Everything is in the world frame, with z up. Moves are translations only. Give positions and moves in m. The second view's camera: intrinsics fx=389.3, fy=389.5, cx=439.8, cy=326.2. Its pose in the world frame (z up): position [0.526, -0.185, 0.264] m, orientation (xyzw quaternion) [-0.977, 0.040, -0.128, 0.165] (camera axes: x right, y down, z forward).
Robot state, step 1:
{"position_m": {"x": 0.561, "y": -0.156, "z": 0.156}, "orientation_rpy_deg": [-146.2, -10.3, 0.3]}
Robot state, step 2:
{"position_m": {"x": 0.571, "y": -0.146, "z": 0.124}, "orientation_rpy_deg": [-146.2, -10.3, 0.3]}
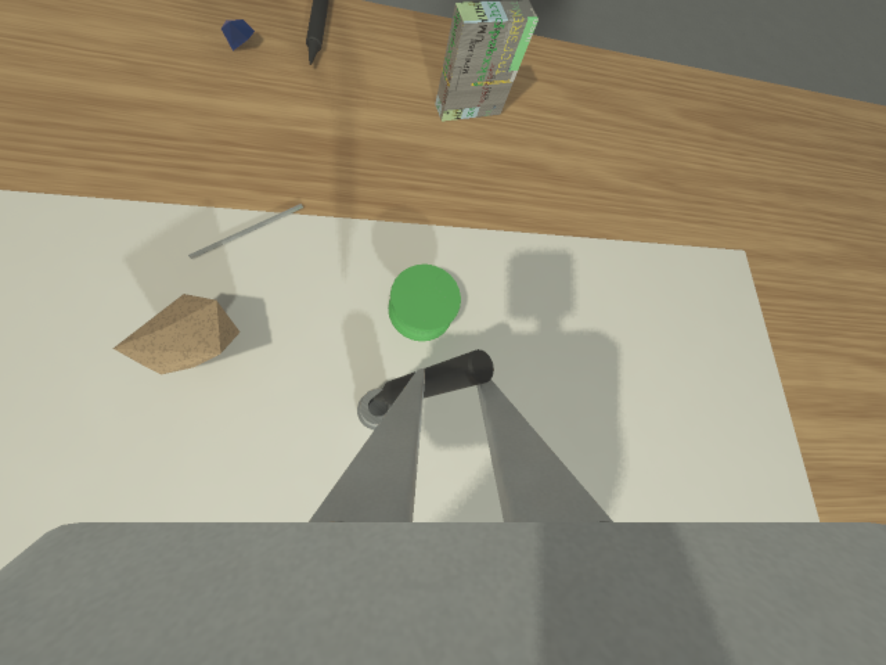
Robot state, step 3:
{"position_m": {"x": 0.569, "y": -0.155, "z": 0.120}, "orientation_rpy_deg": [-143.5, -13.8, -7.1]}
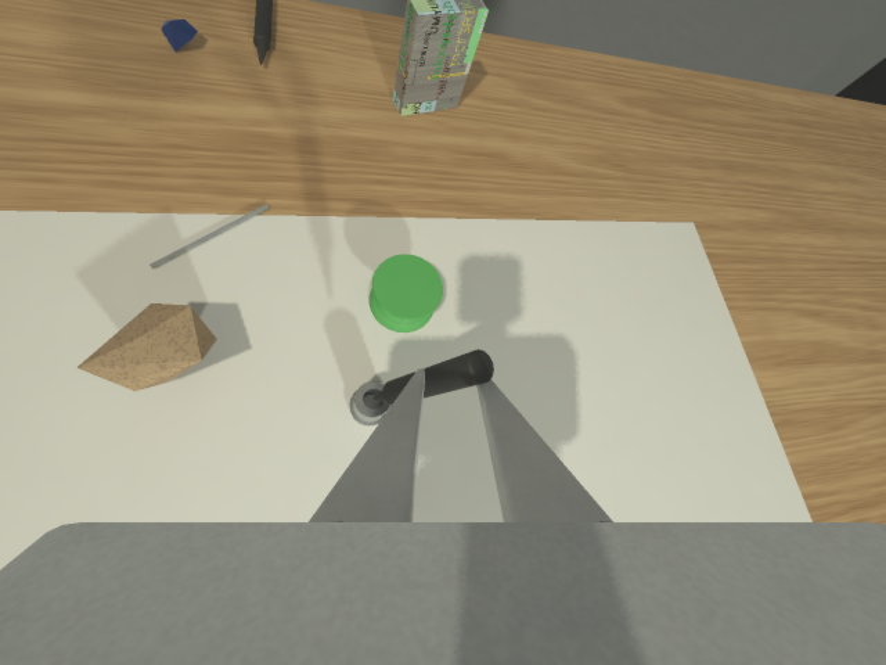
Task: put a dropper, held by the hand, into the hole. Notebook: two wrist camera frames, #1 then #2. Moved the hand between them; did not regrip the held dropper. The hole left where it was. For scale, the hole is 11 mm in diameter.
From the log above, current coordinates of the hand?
{"x": 0.569, "y": -0.155, "z": 0.120}
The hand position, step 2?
{"x": 0.571, "y": -0.146, "z": 0.124}
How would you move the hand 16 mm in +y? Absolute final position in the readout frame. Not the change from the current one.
{"x": 0.569, "y": -0.139, "z": 0.120}
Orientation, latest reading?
[-143.5, -13.8, -7.1]
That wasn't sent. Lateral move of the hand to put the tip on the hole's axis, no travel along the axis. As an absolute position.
{"x": 0.569, "y": -0.154, "z": 0.120}
